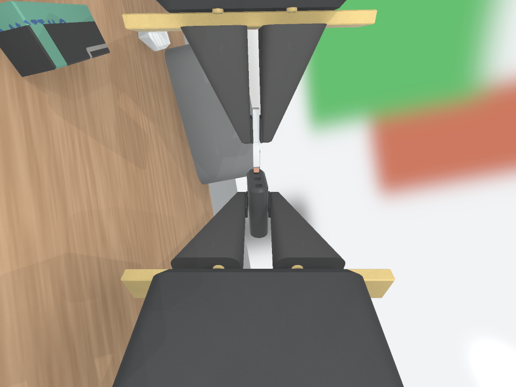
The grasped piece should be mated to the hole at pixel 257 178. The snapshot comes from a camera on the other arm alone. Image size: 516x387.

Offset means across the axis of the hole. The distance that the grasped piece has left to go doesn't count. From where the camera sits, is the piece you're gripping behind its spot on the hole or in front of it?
Behind

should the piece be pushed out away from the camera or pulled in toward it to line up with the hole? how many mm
pulled in toward the camera, 11.2 mm

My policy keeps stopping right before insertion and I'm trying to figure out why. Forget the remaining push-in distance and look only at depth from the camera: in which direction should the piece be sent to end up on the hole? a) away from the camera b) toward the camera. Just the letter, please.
b
